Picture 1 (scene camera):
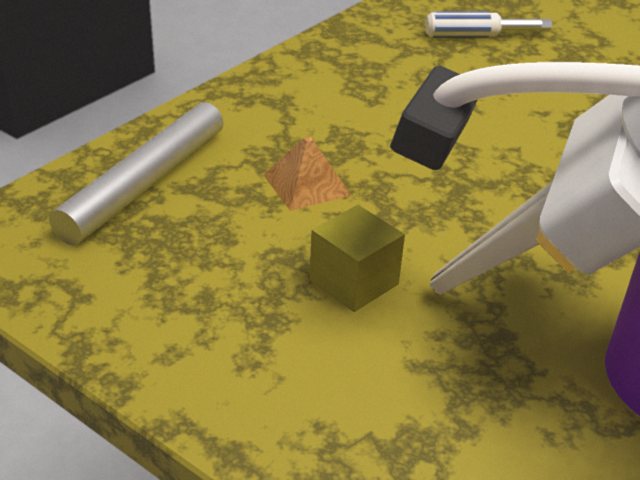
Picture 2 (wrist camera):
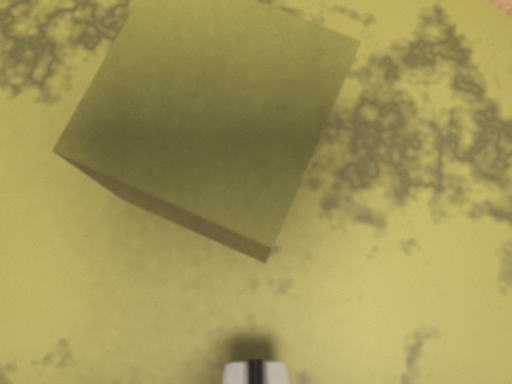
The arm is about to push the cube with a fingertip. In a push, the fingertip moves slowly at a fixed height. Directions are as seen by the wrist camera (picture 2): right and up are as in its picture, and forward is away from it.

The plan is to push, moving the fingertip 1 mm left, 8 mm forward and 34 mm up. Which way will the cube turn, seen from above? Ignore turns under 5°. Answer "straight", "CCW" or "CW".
CCW

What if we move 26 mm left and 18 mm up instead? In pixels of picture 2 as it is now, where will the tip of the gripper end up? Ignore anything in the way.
(125, 284)
